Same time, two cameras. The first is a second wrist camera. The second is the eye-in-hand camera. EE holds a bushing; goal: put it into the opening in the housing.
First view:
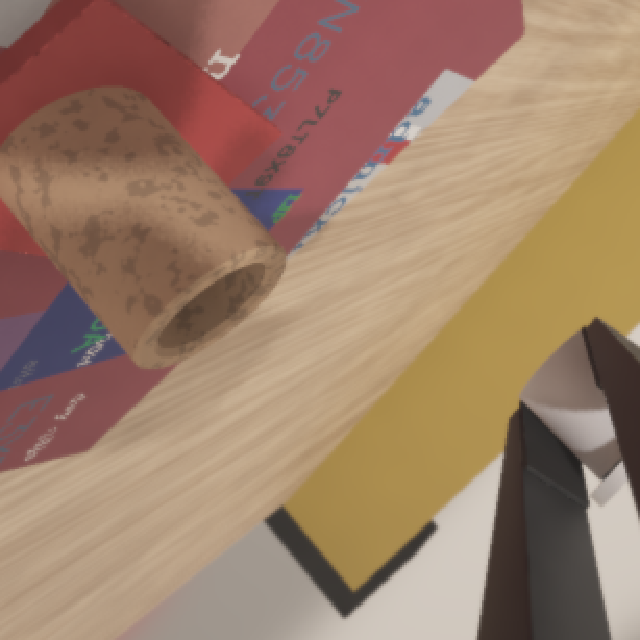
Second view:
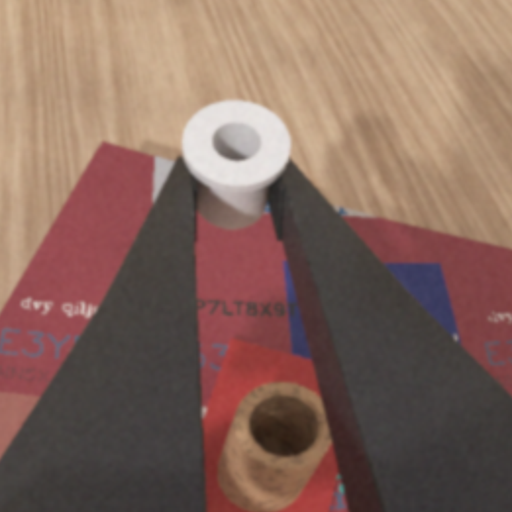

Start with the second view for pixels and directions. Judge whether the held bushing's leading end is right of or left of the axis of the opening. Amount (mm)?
Left, 22.0 mm
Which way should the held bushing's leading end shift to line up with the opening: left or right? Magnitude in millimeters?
Right, 22.0 mm
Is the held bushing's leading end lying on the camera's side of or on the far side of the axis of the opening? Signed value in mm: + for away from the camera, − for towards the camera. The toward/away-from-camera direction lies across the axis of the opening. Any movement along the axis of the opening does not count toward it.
26.0
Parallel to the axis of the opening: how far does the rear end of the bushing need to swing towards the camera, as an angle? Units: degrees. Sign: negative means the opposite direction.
-9
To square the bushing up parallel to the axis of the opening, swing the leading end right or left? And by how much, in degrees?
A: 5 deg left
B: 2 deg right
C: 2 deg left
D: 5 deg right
C
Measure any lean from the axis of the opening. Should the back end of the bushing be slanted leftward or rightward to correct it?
It should be slanted rightward.
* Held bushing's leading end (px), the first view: (552, 363)
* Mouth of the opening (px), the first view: (217, 309)
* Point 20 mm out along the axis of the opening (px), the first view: (333, 444)
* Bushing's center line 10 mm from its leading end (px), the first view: (605, 415)
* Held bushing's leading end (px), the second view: (231, 198)
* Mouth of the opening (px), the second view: (284, 423)
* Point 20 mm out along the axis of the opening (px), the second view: (307, 375)
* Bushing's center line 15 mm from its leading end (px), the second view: (235, 150)
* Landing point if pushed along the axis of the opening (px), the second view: (212, 293)
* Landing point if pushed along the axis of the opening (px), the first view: (407, 212)
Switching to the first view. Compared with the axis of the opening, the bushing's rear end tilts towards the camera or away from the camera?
Towards
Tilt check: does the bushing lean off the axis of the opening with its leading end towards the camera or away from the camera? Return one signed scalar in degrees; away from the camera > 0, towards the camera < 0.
10
